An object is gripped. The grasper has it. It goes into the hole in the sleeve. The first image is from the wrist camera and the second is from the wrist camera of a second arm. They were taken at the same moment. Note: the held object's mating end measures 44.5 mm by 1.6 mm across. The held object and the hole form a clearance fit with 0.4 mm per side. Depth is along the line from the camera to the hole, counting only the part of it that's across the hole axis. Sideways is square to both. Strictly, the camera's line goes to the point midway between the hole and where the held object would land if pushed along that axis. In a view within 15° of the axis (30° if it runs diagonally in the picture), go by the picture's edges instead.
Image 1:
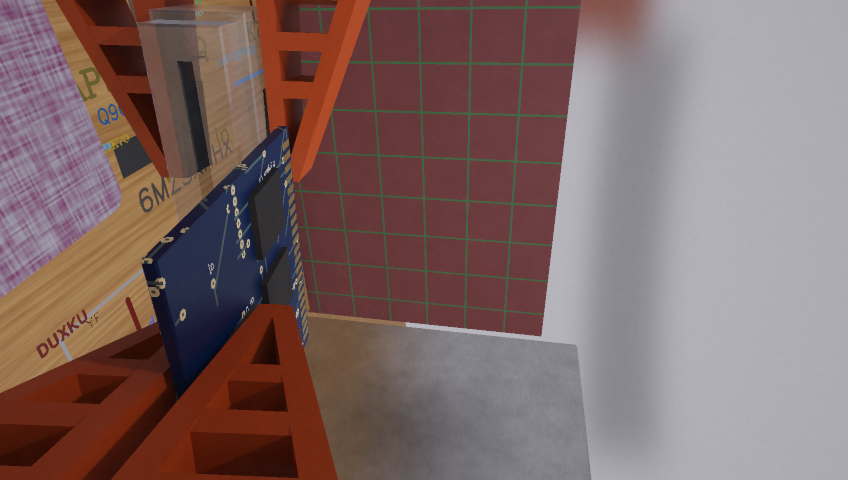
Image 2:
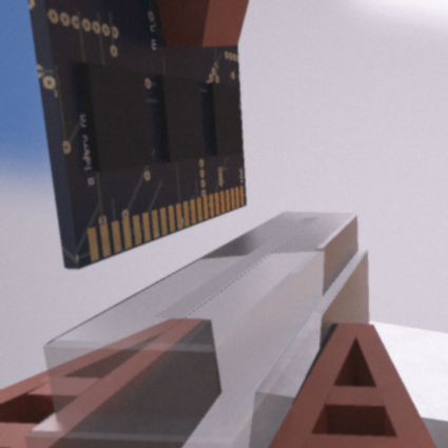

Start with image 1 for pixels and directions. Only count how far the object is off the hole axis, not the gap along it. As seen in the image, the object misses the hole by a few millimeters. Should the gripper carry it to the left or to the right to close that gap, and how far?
To the left, 17.8 mm
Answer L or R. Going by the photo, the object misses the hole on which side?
R
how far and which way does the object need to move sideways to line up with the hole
17.8 mm left
